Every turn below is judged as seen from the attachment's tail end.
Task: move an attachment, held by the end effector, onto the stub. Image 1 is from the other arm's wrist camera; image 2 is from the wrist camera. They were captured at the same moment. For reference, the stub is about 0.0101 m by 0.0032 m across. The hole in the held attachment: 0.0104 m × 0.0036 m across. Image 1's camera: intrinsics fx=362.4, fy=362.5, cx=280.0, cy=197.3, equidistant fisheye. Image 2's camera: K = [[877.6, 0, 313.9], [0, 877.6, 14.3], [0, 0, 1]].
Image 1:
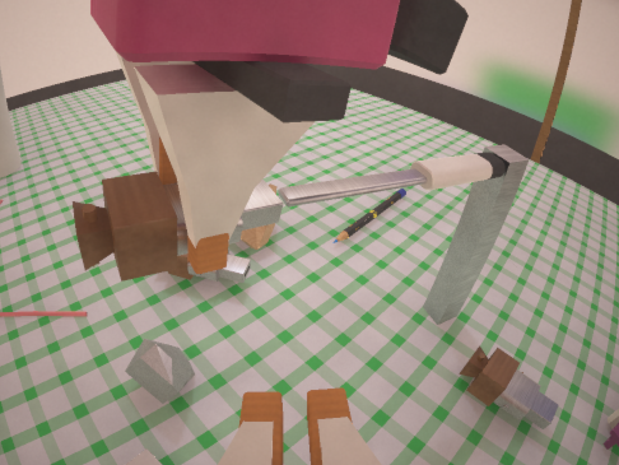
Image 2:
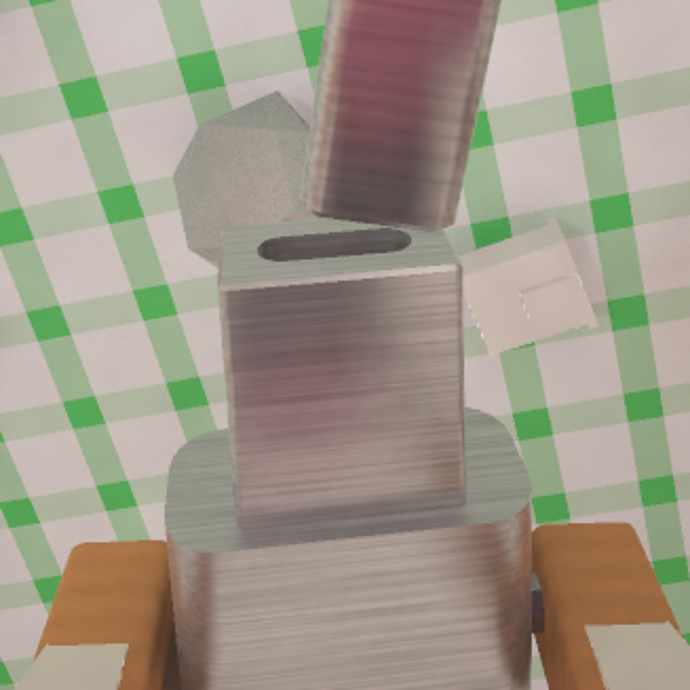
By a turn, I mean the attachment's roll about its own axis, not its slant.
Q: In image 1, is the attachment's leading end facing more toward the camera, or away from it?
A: away

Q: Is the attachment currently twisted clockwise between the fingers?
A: yes

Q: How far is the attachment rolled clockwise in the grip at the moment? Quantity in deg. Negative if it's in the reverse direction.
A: 5

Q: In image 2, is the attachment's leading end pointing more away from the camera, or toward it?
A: toward
